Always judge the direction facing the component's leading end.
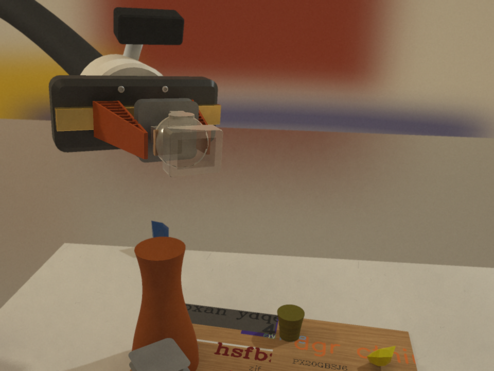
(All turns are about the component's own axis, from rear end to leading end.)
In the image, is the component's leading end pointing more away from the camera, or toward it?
toward
